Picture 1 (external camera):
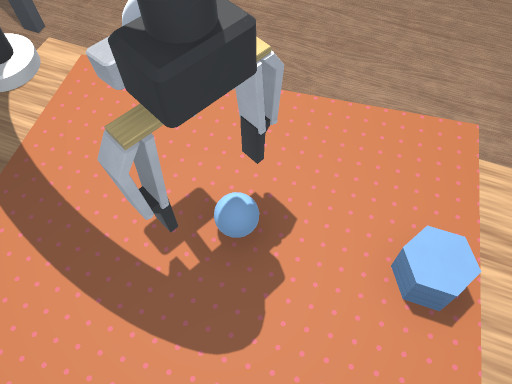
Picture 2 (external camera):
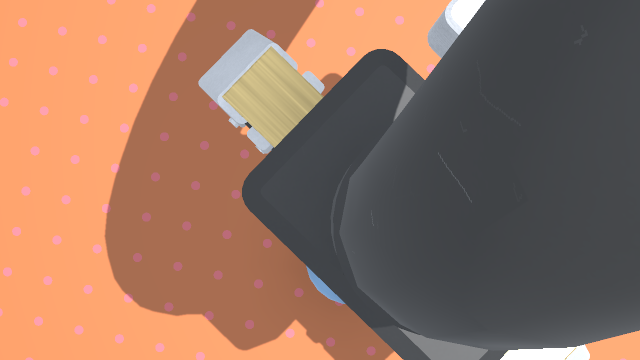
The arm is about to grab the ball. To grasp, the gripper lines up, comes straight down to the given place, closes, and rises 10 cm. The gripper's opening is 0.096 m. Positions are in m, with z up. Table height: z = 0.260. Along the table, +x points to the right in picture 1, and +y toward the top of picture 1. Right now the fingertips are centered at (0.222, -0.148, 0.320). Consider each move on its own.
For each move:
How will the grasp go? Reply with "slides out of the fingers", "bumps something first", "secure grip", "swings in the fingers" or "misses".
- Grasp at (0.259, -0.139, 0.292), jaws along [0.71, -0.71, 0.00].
slides out of the fingers
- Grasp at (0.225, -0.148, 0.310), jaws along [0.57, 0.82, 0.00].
misses
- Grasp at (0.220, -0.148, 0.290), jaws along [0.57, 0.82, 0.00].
slides out of the fingers
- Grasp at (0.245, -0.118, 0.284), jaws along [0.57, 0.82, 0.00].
bumps something first
